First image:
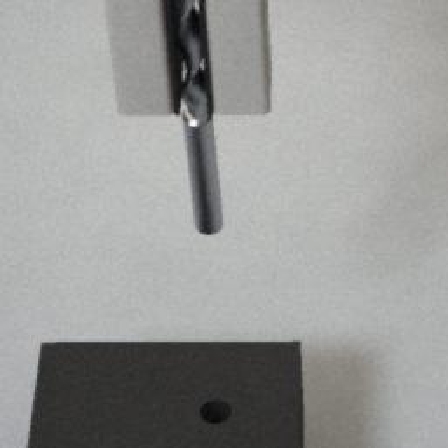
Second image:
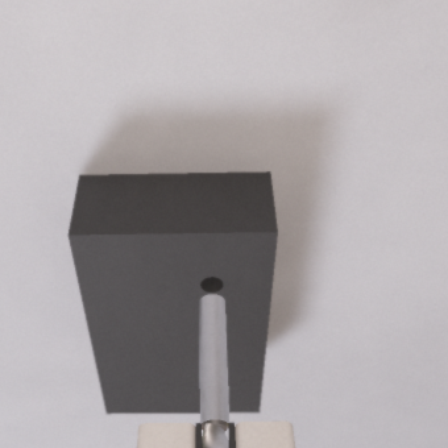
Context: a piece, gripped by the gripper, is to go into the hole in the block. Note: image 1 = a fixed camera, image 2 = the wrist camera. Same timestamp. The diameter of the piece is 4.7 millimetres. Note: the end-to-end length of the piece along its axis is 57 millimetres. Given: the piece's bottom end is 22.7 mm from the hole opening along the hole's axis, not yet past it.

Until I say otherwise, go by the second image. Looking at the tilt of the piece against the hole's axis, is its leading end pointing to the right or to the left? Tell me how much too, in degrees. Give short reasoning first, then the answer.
Leading end at (212, 300)
20 mm back along its center line: (214, 397)
If it were straight, that would be at (214, 392)
The difference has a component of 0.0 px to the left
At about 6.16 px/mm, that's 0.0 / 6.16 = 0.0 mm
Its back end leans asin(0.0 / 20) = 0° that way
Final answer: 0 degrees
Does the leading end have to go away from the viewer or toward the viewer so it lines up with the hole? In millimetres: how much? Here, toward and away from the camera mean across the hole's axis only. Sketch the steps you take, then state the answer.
The second image: leading end at (212, 300), hole at (212, 284)
The first image: leading end at (209, 226), hole at (215, 411)
Let g be the gap along the axis, d the offset away from the second image's camera, and s the offset to the right in the second image
s ≈ 0.0 mm
In the second image it looks 2.8 mm out along the axis: 0.73 g + 0.68 d = 2.8
In the first image it looks 30.2 mm out along the axis: 0.66 g - 0.75 d - 0.08 s = 30.2
Solving: g = 22.7 mm, d = -20.3 mm
Final answer: away, 20.3 mm
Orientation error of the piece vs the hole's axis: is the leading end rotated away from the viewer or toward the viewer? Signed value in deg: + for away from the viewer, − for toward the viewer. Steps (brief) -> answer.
Leading end at (212, 300)
20 mm back along its center line: (214, 397)
If it were straight, that would be at (214, 392)
The difference has a component of 5.0 px away from the viewer
At about 3.45 px/mm, that's 5.0 / 3.45 = 1.4 mm
Its back end leans asin(1.4 / 20) = 4° that way, so its leading end points toward the viewer
Final answer: -4
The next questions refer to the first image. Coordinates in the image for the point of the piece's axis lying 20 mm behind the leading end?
(200, 139)
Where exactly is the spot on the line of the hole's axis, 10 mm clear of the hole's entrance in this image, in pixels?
(211, 371)
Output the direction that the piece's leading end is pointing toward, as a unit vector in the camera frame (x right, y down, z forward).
[-0.03, 0.56, 0.83]
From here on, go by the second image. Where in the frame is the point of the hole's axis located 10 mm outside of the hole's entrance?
(212, 318)
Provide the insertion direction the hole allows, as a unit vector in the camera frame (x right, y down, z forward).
[0.01, -0.75, 0.67]
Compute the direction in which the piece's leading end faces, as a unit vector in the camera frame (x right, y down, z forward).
[0.01, -0.79, 0.61]
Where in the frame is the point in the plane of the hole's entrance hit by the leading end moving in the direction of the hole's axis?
(210, 216)
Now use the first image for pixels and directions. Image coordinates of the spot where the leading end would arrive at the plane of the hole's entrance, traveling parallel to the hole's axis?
(218, 322)
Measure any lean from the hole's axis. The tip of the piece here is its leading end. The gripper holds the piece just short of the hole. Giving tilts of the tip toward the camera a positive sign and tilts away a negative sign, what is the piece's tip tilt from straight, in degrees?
-4°
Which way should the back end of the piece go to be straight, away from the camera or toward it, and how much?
Away from the camera, 4 degrees.
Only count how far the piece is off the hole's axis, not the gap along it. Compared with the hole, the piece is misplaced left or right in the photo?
Right
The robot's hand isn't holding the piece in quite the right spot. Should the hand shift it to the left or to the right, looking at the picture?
It should shift it to the left.
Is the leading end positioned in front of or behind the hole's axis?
behind
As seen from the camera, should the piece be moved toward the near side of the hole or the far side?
near
